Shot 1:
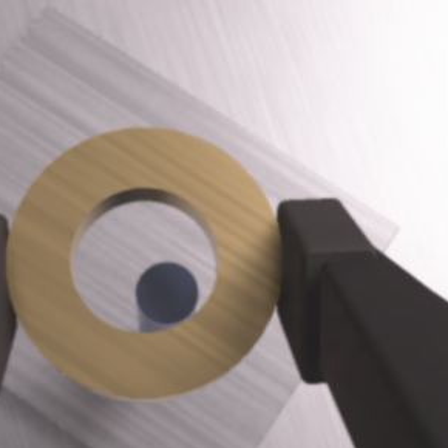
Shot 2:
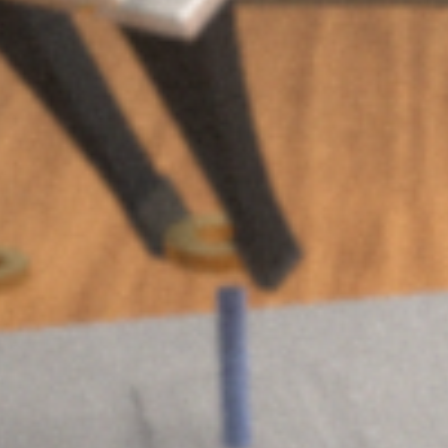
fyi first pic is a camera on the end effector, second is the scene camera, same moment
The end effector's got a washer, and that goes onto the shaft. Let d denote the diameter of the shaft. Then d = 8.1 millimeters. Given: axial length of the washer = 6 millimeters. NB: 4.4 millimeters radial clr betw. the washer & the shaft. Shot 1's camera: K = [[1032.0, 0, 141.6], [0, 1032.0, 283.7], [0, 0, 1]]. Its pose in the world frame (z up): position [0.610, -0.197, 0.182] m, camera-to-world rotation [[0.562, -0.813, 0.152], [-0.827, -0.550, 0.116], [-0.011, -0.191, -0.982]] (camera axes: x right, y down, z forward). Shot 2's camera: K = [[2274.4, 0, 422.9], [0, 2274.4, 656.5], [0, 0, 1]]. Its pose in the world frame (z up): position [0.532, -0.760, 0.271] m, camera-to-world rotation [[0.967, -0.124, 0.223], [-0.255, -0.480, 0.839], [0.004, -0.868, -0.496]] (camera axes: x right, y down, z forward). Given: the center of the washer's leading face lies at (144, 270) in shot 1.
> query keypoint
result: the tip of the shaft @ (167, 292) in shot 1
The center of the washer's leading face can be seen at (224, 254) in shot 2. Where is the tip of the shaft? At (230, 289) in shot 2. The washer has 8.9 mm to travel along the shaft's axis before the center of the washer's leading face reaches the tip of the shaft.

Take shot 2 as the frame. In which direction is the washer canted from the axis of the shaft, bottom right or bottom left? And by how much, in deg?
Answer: 0 degrees
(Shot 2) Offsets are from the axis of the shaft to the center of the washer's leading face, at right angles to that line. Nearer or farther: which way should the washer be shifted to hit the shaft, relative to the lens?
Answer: Nearer
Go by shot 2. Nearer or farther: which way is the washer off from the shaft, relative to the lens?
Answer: Farther
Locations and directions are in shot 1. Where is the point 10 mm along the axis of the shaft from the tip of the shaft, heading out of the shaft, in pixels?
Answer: (168, 277)
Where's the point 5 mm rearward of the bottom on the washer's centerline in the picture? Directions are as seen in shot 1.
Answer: (144, 261)
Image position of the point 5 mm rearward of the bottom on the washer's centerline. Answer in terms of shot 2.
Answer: (223, 237)
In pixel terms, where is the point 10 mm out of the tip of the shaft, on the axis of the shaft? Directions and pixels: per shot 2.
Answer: (228, 254)
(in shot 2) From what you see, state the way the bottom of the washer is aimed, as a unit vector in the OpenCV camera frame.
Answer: [0.00, 0.87, 0.50]
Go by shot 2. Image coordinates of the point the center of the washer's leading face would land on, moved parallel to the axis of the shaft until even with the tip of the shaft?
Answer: (226, 286)
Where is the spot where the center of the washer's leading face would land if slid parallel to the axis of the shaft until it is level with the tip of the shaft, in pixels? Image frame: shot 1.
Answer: (145, 284)
